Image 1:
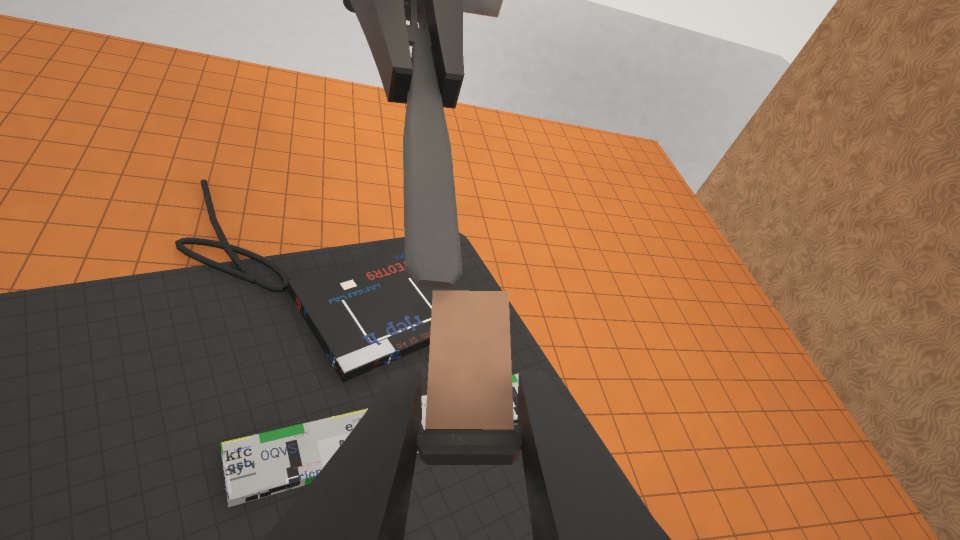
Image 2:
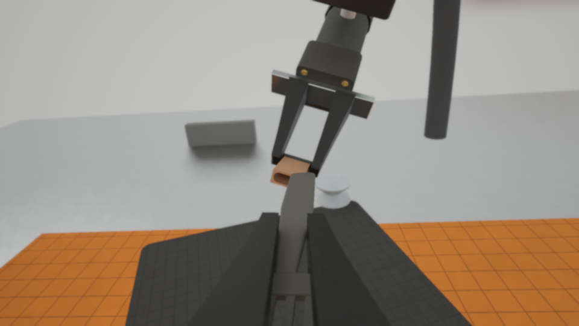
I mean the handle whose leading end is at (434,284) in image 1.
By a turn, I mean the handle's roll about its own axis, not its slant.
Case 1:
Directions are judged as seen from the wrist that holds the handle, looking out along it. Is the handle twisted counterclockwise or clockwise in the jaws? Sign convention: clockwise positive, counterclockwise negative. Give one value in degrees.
-4
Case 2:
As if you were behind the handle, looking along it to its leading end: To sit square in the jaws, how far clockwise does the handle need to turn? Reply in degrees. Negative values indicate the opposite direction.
+4
